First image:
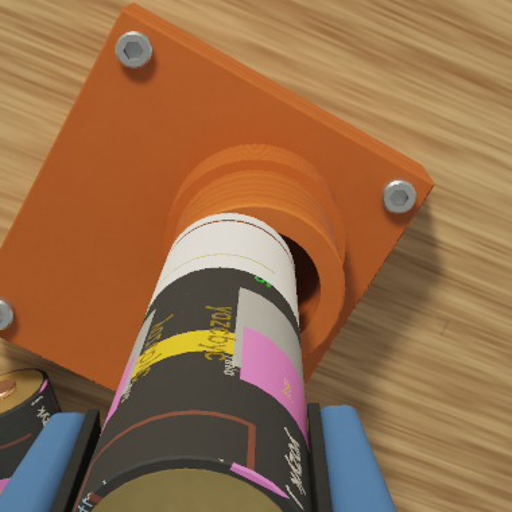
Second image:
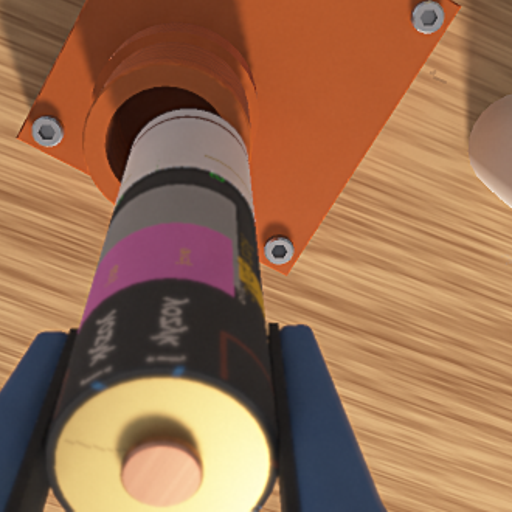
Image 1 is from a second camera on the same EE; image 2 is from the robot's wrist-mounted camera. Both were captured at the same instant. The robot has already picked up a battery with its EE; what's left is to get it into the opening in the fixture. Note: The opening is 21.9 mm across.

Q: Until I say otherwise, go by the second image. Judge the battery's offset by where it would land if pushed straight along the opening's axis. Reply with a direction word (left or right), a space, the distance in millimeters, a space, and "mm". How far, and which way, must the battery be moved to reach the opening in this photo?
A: left 4.4 mm

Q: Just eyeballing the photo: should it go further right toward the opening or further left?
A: It should go further left.

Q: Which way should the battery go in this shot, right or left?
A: It should go left.

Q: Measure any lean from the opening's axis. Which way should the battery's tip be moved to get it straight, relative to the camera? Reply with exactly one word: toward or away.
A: away

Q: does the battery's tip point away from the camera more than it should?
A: no

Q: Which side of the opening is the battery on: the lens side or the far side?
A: the far side

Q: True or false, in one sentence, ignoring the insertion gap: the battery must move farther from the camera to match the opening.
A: False, it must not move farther from the camera.

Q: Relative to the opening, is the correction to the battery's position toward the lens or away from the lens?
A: Toward the lens
